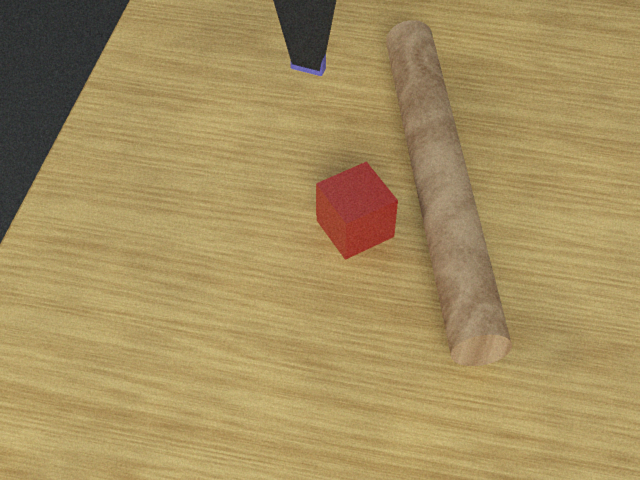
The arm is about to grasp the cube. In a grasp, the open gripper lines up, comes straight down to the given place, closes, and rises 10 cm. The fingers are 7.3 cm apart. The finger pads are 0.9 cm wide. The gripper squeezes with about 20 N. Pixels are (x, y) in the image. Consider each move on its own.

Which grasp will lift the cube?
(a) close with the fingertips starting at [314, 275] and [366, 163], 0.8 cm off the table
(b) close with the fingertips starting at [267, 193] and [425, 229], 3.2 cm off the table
(a)

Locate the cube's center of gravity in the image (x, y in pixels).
[355, 210]
